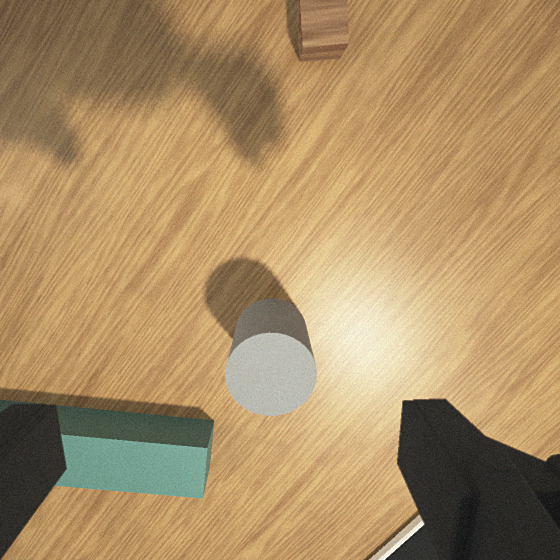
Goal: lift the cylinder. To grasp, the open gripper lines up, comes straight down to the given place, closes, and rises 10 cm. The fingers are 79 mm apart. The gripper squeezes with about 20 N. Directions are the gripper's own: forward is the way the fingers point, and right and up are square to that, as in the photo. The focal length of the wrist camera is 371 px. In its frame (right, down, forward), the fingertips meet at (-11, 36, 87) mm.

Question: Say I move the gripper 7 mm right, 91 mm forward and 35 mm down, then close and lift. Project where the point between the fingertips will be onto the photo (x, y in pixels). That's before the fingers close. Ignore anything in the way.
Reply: (267, 377)

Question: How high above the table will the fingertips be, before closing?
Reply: 56 mm

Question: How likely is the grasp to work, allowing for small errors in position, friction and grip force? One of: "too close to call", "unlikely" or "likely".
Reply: too close to call
